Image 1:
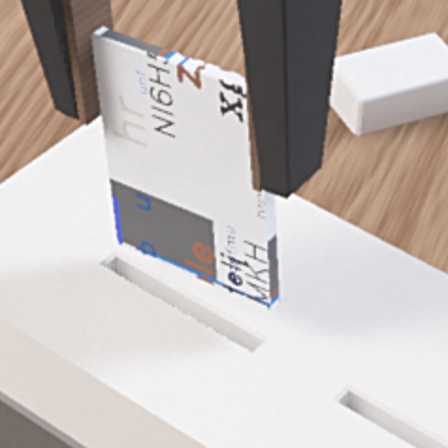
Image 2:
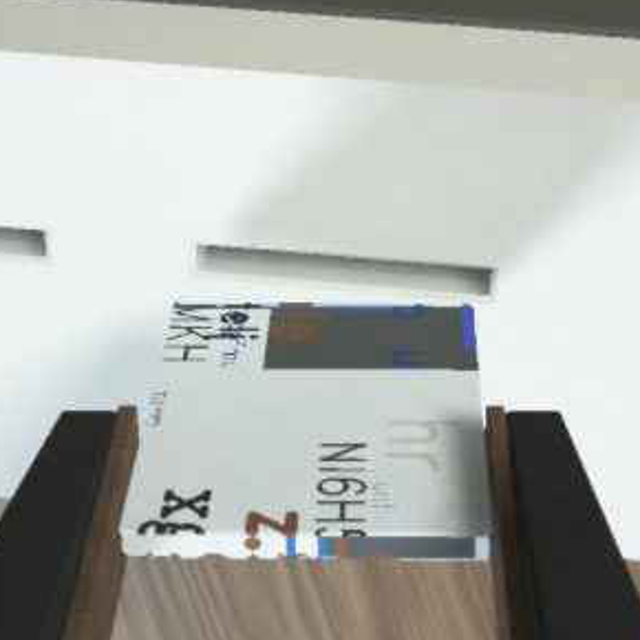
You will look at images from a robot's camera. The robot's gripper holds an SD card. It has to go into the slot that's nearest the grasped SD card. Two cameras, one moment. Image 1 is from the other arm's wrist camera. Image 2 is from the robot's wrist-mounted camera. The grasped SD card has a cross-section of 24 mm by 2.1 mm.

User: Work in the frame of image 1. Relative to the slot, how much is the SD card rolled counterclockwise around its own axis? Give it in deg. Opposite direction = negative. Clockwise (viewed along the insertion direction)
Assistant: 2.4
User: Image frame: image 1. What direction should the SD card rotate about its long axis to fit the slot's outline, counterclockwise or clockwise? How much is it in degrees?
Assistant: 2.4° clockwise
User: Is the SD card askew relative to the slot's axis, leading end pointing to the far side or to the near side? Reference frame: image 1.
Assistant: near side
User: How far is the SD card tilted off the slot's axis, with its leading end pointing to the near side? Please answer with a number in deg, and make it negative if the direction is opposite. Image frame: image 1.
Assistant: 3.4
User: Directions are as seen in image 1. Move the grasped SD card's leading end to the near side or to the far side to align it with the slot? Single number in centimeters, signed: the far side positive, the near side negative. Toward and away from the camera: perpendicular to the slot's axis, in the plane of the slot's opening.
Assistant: -0.07
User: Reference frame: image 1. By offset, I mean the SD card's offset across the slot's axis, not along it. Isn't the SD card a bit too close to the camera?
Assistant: No
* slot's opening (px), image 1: (182, 300)
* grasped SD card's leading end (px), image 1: (196, 272)
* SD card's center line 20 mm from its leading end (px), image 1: (185, 143)
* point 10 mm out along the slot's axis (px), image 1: (183, 242)
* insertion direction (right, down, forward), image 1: [-0.03, 0.75, 0.66]
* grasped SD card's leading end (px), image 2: (323, 312)
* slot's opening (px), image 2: (342, 272)
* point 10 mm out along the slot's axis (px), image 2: (325, 330)
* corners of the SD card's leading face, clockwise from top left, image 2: (174, 300), (473, 302), (472, 325), (175, 323)
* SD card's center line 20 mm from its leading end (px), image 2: (313, 446)
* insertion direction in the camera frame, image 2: [0.11, -0.45, 0.88]
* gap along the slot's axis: 0.42 cm
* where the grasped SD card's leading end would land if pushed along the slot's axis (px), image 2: (330, 289)
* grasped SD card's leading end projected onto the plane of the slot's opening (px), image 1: (196, 296)
